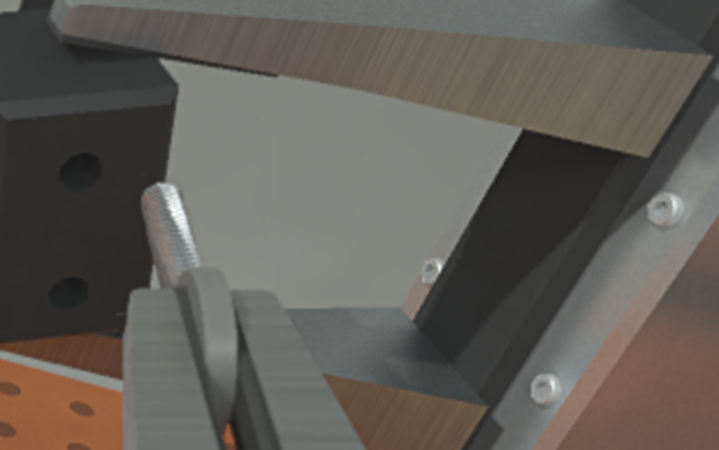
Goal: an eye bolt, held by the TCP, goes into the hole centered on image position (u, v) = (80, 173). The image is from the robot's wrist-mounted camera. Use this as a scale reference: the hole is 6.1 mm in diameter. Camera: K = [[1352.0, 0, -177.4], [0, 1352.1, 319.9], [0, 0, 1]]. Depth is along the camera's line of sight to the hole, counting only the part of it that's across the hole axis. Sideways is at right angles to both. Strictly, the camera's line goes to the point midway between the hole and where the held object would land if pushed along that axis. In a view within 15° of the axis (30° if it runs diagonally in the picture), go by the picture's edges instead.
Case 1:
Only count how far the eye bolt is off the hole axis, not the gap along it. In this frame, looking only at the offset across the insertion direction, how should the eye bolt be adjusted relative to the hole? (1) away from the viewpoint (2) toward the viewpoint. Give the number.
1
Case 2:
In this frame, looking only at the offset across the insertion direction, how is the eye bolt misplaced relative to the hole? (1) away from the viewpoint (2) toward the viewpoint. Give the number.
2
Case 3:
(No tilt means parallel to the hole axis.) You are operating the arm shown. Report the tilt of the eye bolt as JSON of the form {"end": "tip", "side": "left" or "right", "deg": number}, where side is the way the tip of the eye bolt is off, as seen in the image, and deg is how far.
{"end": "tip", "side": "right", "deg": 11.7}
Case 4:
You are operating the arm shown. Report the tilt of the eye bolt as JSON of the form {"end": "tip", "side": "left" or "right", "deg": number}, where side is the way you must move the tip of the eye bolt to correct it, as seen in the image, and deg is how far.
{"end": "tip", "side": "left", "deg": 11.7}
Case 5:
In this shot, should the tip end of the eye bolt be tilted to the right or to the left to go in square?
It should be tilted to the left.
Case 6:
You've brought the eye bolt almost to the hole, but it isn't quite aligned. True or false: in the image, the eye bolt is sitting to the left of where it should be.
False
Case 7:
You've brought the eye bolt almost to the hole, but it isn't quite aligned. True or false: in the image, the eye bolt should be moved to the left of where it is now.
True
